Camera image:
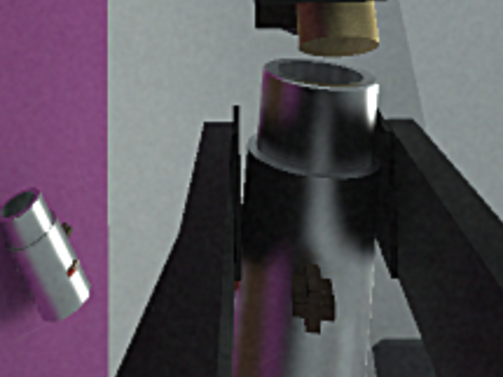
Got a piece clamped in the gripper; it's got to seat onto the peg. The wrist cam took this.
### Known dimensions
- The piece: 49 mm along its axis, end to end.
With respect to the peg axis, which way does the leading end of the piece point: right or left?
Right
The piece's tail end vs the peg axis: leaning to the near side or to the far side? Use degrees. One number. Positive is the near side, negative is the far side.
-26
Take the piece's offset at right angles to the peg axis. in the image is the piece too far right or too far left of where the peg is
too far left
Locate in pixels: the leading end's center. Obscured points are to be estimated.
[319, 71]
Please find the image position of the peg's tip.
[338, 47]
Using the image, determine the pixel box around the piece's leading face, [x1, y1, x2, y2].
[263, 57, 378, 88]
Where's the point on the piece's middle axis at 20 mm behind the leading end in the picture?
[310, 191]
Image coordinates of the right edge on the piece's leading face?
[377, 78]
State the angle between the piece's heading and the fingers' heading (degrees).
90 deg
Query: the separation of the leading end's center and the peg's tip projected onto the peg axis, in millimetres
4.5 mm
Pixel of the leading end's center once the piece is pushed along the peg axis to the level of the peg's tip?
[317, 45]
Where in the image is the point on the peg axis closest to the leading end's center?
[340, 73]
